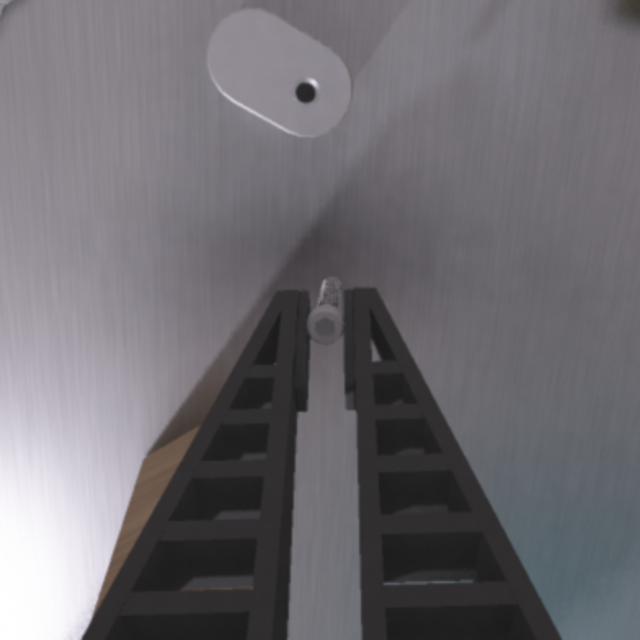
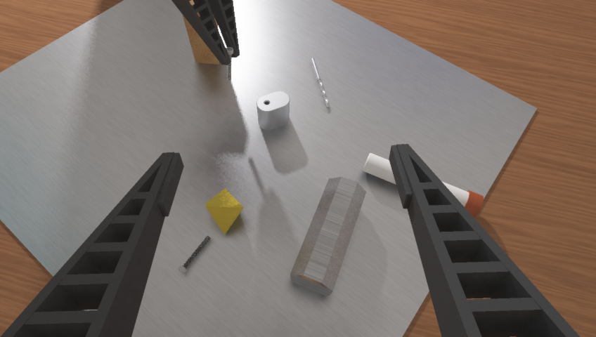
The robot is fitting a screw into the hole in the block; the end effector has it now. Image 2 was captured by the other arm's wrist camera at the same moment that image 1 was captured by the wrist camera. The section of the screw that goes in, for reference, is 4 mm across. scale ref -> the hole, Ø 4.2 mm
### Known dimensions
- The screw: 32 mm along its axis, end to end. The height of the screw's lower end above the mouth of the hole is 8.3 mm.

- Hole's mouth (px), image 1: (306, 92)
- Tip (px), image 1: (331, 285)
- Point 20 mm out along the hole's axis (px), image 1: (312, 92)
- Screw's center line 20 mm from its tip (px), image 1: (328, 309)
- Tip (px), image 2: (229, 79)
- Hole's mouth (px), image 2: (266, 102)
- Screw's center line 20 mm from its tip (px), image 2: (229, 61)
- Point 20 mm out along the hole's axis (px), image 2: (266, 86)
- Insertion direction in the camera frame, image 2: [-0.04, 0.50, 0.87]
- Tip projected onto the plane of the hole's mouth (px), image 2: (230, 85)
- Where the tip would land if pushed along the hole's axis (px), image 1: (328, 275)
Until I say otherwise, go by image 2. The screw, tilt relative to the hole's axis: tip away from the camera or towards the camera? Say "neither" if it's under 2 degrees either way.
Towards
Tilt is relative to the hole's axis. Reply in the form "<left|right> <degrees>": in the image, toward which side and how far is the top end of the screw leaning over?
right 7
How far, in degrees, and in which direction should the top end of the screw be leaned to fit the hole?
7° to the left
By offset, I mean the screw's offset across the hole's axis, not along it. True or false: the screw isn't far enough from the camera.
False
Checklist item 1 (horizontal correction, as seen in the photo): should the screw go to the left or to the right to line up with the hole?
Right
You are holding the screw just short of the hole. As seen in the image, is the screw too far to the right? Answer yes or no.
No
